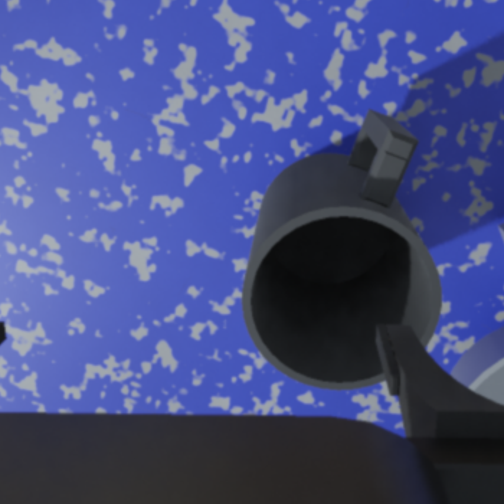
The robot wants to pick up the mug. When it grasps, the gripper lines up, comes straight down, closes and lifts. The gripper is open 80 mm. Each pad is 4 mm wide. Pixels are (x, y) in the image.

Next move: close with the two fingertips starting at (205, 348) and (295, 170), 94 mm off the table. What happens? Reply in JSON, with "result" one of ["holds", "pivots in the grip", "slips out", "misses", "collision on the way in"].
{"result": "slips out"}
